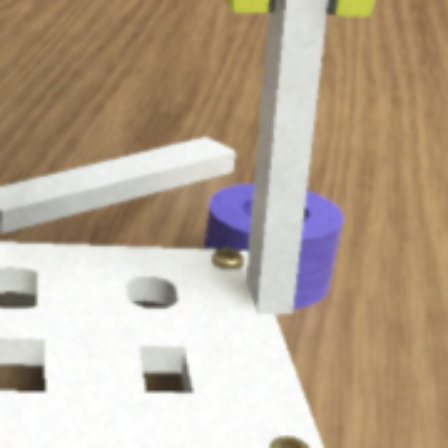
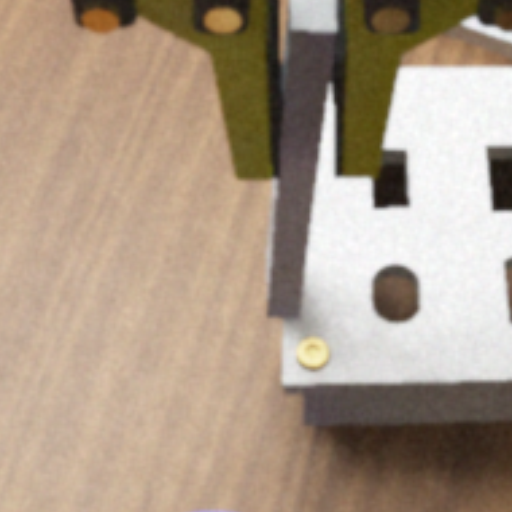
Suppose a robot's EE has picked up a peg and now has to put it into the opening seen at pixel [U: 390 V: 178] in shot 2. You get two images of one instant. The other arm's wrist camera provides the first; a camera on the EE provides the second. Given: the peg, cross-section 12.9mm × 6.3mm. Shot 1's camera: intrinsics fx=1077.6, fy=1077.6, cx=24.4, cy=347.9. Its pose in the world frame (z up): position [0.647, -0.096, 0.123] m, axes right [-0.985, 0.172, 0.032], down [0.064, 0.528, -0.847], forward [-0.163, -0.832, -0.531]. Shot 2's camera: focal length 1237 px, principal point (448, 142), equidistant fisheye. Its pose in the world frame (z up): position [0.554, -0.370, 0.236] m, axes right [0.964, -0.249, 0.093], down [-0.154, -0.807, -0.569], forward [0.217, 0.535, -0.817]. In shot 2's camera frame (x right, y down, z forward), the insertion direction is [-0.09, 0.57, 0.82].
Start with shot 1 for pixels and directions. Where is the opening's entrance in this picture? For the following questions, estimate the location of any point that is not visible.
(165, 368)
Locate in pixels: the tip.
(268, 296)
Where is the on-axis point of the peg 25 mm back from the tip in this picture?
(280, 172)
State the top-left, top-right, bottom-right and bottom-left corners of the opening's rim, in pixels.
(137, 344), (184, 346), (195, 394), (144, 392)
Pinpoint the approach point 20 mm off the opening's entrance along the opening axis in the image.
(178, 261)
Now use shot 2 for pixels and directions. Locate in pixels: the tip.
(282, 288)
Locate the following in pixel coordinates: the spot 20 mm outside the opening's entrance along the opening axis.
(396, 120)
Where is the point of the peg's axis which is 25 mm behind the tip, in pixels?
(289, 218)
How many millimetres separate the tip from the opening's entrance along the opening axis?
0.5 mm
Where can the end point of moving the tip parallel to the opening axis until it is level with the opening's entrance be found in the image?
(282, 290)
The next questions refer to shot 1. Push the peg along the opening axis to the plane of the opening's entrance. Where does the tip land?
(267, 298)
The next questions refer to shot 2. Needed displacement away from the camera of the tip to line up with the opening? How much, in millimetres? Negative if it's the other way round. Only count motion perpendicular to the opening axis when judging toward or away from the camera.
26.3
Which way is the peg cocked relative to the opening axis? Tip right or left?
Left
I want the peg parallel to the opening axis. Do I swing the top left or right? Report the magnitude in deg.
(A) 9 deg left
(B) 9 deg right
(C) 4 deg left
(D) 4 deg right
C
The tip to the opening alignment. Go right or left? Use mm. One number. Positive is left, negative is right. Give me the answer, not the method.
-20.4
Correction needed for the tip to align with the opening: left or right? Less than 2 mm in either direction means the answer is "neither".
Right
